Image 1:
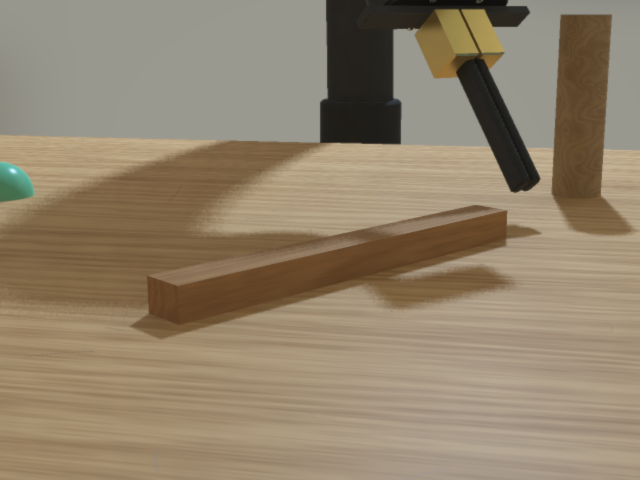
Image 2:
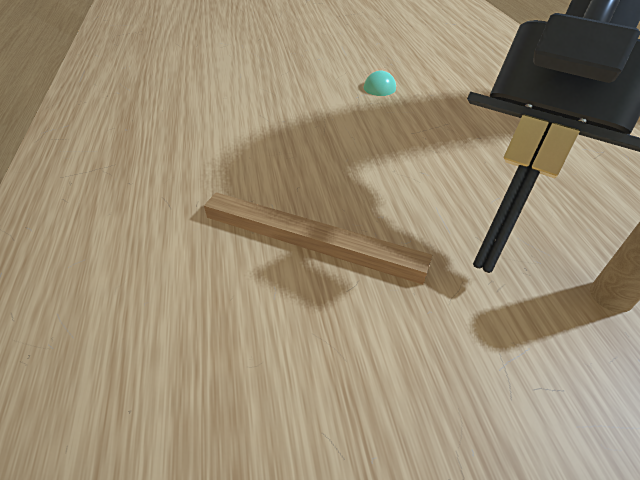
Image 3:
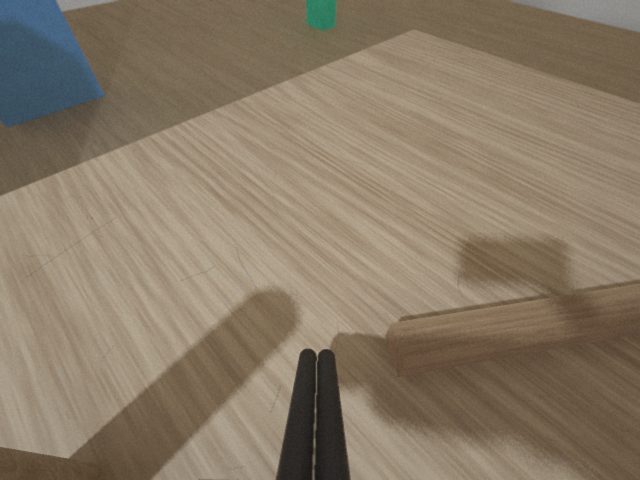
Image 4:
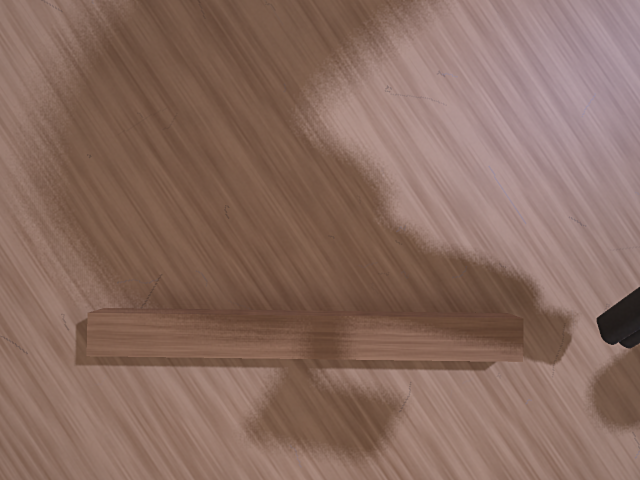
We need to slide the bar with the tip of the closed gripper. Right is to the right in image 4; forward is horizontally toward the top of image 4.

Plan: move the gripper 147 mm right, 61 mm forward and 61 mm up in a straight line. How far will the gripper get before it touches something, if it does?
About 90 mm
